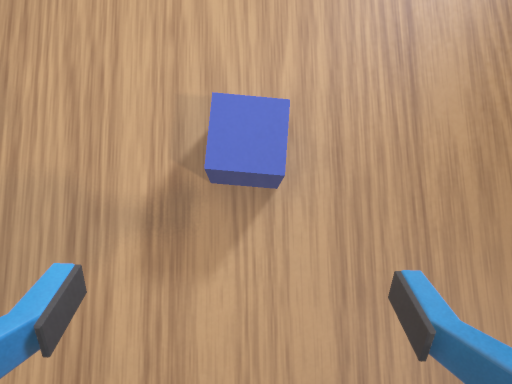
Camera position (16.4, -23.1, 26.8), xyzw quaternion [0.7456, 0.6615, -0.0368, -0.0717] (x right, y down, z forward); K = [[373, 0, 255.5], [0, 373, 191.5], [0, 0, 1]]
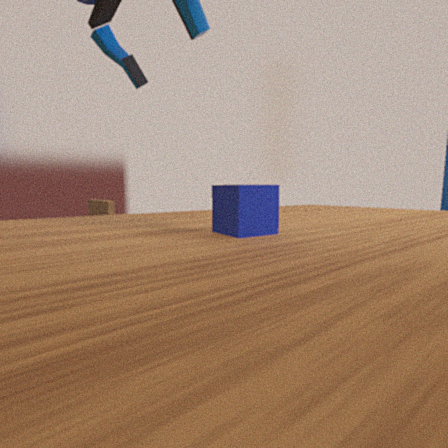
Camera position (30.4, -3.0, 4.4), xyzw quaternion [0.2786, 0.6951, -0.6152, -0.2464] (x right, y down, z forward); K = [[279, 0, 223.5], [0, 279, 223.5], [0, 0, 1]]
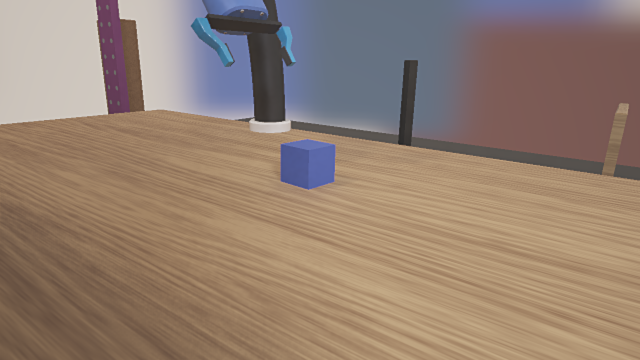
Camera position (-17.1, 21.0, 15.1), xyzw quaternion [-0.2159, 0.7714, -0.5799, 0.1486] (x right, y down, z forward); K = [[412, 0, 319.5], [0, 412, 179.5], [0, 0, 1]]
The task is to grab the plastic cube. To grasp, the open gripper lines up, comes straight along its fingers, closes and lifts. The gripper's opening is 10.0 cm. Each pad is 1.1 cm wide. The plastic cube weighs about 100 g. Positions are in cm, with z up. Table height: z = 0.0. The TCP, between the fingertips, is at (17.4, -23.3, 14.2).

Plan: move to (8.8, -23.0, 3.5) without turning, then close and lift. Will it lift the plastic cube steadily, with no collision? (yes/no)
yes

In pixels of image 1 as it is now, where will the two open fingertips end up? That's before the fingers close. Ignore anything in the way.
(151, 129) and (306, 134)

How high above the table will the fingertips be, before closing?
3.5 cm

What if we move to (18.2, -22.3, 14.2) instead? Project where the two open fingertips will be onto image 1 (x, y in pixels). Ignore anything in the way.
(118, 300) and (424, 305)

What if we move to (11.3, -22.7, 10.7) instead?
(123, 130) and (347, 138)

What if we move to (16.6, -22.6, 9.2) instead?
(144, 251) and (359, 255)
